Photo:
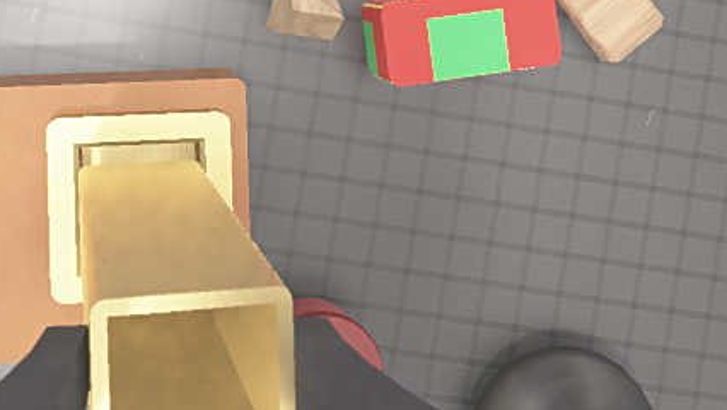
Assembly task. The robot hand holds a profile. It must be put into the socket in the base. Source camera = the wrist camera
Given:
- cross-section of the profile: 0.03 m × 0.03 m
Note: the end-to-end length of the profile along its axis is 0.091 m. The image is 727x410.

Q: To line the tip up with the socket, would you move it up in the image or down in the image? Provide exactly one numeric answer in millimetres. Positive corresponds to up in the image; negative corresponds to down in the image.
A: 1.6

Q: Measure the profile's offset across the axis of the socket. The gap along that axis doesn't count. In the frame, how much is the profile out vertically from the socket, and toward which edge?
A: 1.6 mm, toward the bottom edge

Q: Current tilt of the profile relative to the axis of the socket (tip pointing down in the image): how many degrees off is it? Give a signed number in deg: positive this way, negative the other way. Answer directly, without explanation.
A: 0

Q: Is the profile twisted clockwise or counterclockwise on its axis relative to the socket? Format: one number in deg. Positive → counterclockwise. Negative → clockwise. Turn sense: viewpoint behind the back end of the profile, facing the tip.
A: 0

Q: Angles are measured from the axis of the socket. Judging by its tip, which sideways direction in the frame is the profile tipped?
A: Left

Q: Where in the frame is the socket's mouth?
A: [141, 207]

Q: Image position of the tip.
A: [141, 223]

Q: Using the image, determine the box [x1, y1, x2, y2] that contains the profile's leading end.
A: [78, 159, 203, 289]

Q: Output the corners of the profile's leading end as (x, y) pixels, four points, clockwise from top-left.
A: [78, 166], [199, 159], [203, 280], [81, 289]

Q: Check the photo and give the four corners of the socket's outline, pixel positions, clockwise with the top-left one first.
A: [78, 148], [200, 143], [203, 265], [81, 271]

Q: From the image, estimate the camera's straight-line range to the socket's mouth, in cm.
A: 24.2 cm

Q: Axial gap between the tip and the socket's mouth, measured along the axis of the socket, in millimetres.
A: Can't tell exactly from nearly end-on: probably 0 to 18 mm. A look from the side would settle it.

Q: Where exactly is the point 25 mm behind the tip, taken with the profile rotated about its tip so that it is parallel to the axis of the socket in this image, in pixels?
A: [143, 255]

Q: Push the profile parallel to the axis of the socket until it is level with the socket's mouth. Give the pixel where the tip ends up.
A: [140, 213]

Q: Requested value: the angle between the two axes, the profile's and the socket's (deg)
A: 4
